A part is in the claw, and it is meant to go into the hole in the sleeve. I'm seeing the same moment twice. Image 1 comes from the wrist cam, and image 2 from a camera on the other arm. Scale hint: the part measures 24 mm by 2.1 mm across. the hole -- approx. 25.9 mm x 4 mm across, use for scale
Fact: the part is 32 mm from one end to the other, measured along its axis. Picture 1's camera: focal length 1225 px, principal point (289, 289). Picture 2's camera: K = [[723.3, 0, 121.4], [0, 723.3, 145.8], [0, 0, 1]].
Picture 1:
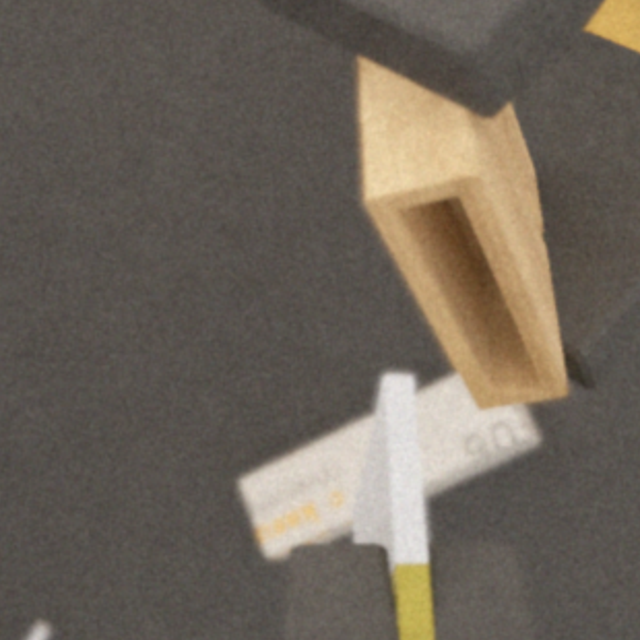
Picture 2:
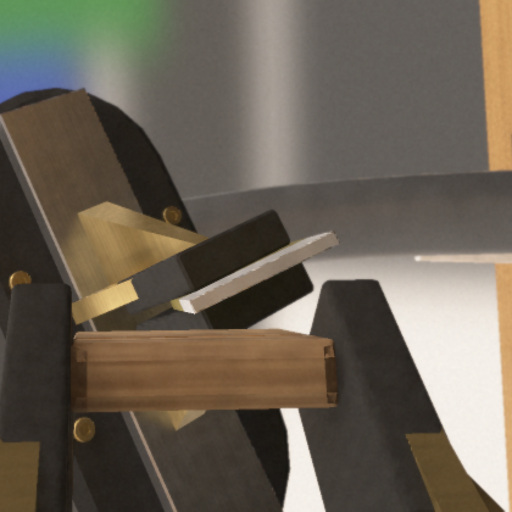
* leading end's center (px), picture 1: (379, 448)
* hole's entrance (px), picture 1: (478, 309)
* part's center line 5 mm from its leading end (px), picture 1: (383, 506)
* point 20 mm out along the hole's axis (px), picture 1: (508, 585)
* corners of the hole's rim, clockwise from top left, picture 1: (395, 209), (459, 194), (544, 389), (493, 398)
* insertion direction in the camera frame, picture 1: [0.00, -0.83, 0.56]
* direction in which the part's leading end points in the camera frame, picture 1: [-0.01, -0.83, 0.55]
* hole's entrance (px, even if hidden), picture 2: (180, 356)
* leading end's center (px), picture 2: (265, 271)
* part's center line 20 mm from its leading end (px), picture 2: (240, 275)
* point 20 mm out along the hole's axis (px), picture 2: (165, 346)
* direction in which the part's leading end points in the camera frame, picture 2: [0.03, -0.20, -0.98]
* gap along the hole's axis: 2.4 mm
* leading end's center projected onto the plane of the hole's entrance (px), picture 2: (269, 271)
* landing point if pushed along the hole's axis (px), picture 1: (378, 421)
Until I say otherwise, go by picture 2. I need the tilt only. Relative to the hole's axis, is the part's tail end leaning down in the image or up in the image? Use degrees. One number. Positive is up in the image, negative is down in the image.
0
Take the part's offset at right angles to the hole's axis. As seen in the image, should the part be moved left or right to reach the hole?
Left
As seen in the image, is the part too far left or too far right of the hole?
Too far right
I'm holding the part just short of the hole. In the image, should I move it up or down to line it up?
down
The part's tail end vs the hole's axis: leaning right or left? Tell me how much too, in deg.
1 deg right
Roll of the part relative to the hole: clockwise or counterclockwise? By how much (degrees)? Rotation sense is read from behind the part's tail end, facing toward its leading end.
24 deg clockwise
